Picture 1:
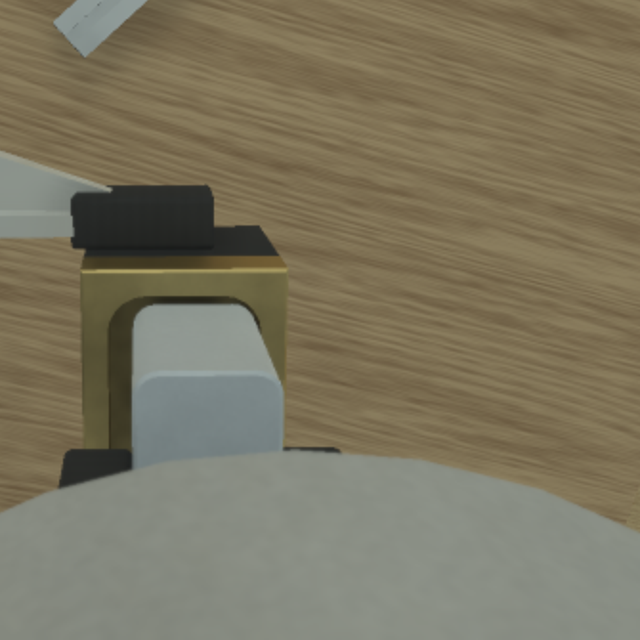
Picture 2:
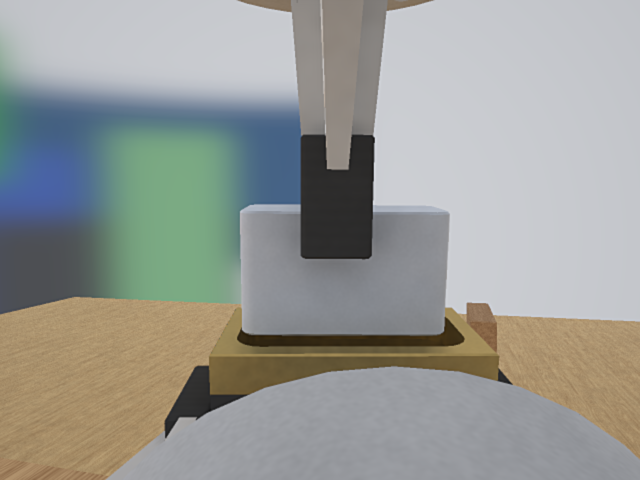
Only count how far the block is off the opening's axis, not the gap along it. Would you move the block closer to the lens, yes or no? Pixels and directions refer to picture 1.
No

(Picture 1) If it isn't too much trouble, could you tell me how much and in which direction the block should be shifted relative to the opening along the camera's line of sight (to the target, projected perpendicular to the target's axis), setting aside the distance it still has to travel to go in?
1.4 mm away from the camera

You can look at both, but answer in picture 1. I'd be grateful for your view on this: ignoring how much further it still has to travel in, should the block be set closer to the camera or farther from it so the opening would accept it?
farther

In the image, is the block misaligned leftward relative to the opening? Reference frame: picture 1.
No

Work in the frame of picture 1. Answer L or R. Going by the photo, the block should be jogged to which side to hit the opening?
L

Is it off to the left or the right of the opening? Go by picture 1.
right
